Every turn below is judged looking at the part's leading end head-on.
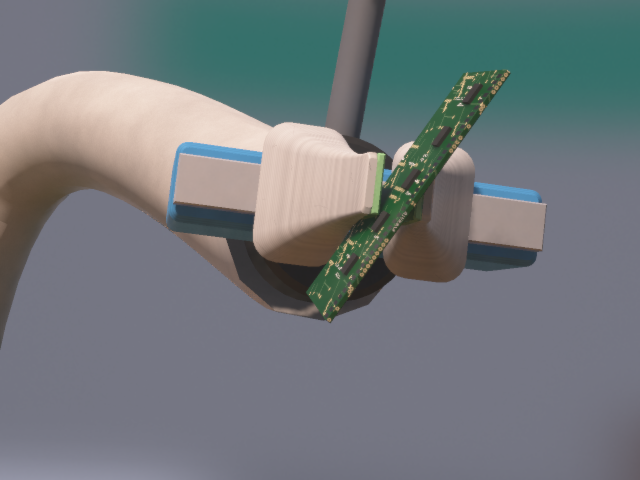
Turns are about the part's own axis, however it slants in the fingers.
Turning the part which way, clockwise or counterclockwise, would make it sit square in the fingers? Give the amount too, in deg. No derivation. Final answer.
counterclockwise, 28°
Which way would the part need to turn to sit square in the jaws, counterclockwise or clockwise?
counterclockwise
